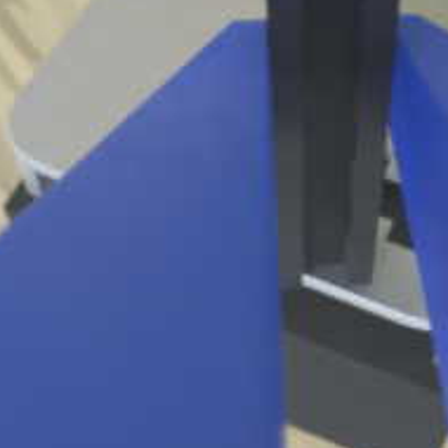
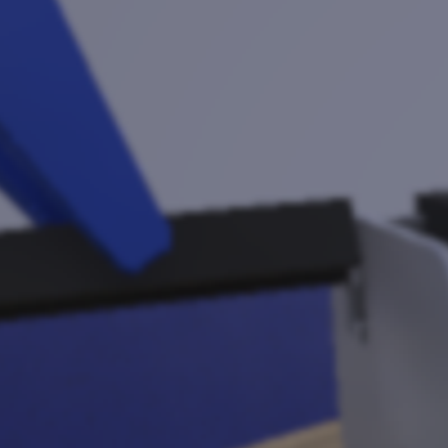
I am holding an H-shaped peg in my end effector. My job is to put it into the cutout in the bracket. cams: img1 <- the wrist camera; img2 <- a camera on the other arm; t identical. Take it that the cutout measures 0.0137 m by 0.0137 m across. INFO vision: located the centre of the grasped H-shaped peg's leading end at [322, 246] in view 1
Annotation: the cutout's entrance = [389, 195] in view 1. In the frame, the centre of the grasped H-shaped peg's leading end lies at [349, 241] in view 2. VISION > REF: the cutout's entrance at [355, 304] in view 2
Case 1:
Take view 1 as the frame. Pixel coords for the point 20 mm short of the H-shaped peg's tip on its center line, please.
[324, 159]
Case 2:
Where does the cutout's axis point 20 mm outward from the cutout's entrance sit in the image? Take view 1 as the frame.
[400, 107]
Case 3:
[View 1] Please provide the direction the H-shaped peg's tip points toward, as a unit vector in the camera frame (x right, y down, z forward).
[0.06, 0.65, 0.76]
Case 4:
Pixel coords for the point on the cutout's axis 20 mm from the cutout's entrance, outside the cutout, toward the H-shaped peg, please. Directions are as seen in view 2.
[247, 316]
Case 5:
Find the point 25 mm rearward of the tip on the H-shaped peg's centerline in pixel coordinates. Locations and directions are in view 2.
[208, 255]
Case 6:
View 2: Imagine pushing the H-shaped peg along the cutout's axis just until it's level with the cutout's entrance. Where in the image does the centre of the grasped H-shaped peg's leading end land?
[359, 240]
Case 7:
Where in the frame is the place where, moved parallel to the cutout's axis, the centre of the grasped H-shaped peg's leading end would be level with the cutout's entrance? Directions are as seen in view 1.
[321, 253]
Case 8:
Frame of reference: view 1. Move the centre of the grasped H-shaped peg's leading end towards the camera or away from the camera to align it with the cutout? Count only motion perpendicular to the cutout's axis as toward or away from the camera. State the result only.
Away
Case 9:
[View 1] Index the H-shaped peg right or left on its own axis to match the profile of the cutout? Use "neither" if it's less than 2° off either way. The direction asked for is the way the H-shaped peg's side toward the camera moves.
Left
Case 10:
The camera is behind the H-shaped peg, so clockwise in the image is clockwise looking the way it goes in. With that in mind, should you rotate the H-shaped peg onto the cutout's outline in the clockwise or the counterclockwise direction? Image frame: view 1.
Rotate it in the clockwise direction.
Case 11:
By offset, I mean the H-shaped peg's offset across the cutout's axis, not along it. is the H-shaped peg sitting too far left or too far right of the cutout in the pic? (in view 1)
too far left
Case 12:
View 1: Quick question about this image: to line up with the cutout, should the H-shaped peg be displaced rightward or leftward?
It should be displaced rightward.
